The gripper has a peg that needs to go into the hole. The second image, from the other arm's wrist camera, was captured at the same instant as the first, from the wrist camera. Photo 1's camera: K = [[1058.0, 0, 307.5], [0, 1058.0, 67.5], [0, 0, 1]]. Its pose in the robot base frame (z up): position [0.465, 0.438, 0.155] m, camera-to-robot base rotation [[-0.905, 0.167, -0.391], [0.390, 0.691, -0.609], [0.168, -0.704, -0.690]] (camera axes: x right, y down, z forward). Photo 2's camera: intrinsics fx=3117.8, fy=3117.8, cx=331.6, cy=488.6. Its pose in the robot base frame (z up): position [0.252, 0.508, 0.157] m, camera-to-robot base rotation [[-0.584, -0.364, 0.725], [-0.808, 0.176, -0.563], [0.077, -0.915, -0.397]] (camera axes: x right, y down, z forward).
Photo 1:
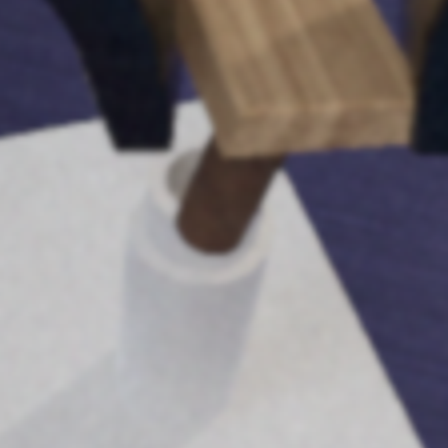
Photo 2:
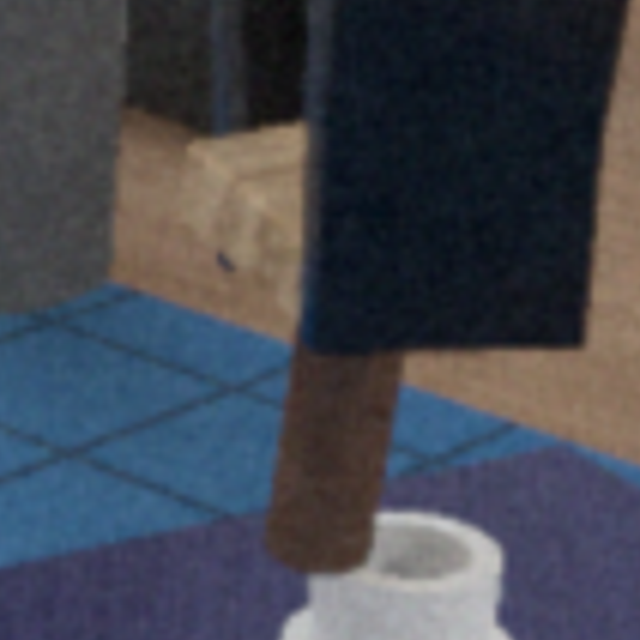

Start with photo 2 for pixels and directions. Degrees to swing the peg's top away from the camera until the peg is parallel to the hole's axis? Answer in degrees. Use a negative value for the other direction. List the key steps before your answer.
Leading end at (317, 544)
10 mm back along its center line: (334, 439)
If it were straight, that would be at (327, 428)
The difference has a component of 8.2 px towards the camera
At about 4.9 px/mm, that's 8.2 / 4.9 = 1.7 mm
Its top leans asin(1.7 / 10) = 10° that way, so its leading end points away from the camera
Answer: 10
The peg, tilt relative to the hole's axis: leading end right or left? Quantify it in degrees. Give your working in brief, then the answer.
Leading end at (317, 544)
10 mm back along its center line: (334, 439)
If it were straight, that would be at (327, 428)
The difference has a component of 8.6 px right
At about 12.87 px/mm, that's 8.6 / 12.87 = 0.7 mm
Its top leans asin(0.7 / 10) = 4° that way, so its leading end points left
Answer: 4° left
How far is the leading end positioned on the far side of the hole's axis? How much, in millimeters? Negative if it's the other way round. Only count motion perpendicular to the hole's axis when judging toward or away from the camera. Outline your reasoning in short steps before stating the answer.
Photo 2: leading end at (317, 544), hole at (408, 550)
Photo 1: leading end at (209, 225), hole at (209, 180)
Let g be the gap along the axis, d the offset away from photo 2's camera, and s the offset to the right in photo 2
s ≈ -7.2 mm
In photo 2 it looks -0.2 mm out along the axis: 0.91 g + 0.41 d + 0.01 s = -0.2
In photo 1 it looks 0.9 mm across the axis (right is positive): -0.98 d + 0.2 s = 0.9
Solving: g = 0.9 mm, d = -2.4 mm
Answer: -2.4
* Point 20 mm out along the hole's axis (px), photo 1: (228, 65)
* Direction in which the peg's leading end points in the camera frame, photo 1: [-0.34, 0.69, 0.64]
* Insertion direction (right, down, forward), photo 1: [-0.17, 0.70, 0.69]
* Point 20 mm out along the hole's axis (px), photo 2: (430, 316)
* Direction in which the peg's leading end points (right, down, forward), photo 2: [-0.13, 0.83, 0.54]
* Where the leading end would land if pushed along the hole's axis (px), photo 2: (317, 555)
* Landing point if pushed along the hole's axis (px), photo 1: (209, 230)
